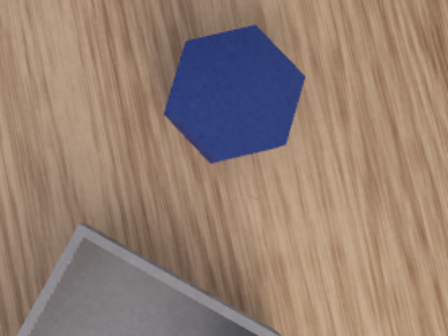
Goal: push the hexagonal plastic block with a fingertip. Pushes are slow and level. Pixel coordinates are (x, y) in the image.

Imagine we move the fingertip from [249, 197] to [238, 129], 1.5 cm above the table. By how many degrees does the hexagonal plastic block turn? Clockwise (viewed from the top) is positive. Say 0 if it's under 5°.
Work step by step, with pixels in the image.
In the image, it goes mostly up.
The center of mass is at [232, 95].
The push's line passes through the center of mass.
Pushing up, through the center of mass, slides it with almost no turn.
Answer: 0
